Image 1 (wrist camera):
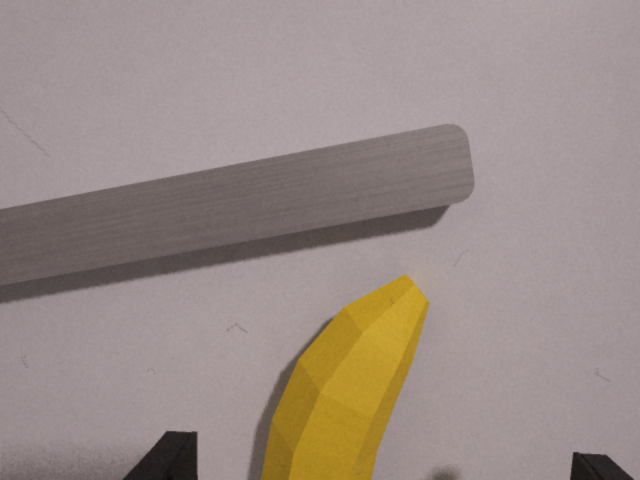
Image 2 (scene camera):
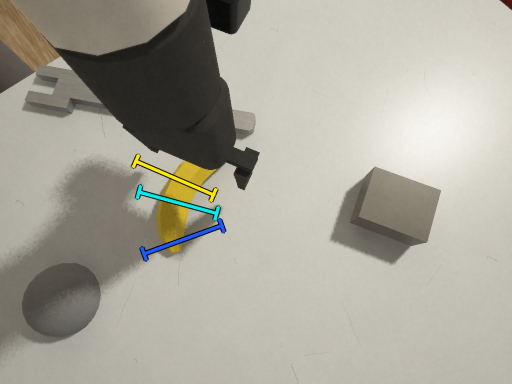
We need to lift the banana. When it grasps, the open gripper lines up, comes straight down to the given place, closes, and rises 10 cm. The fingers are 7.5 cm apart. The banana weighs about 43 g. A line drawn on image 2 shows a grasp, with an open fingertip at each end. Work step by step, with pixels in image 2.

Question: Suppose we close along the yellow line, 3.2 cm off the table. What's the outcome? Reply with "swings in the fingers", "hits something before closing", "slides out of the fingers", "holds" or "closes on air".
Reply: Open fingertips: (135, 161) and (213, 194)
Way in: clear.
Between the pads: nothing. They close 0.7 cm short of it.
Answer: closes on air
